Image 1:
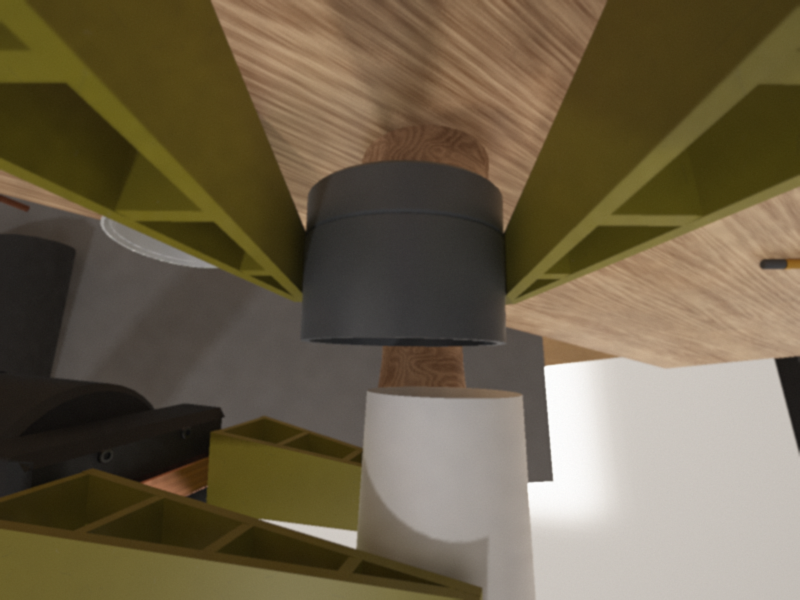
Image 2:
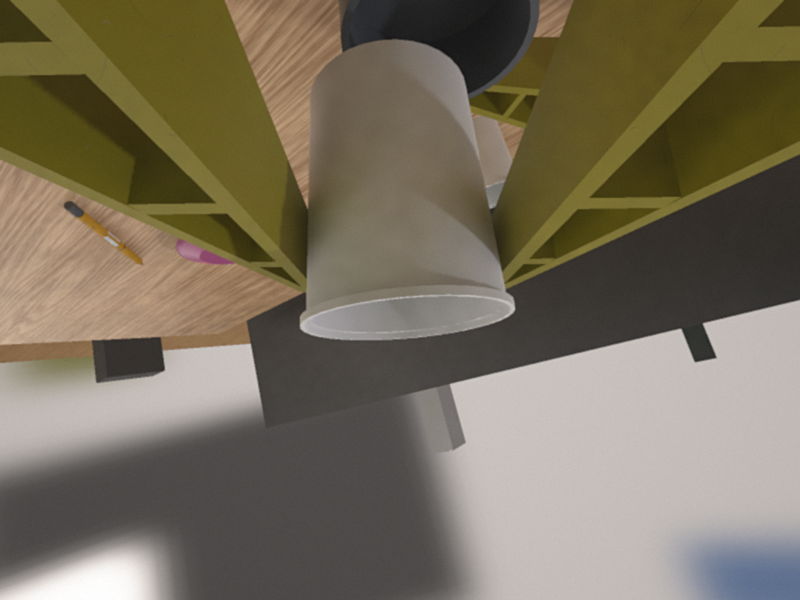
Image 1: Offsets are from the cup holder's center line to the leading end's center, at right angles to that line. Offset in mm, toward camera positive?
-13.1 mm

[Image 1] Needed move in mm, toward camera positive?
13.1 mm

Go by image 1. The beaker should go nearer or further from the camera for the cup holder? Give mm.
Nearer, 13.1 mm.

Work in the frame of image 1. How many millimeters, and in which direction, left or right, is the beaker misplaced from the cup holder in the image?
11.7 mm, right

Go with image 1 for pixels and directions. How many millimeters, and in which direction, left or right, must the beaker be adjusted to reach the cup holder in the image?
11.7 mm, left

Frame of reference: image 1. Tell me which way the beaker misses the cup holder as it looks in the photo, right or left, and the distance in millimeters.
Right, 11.7 millimeters
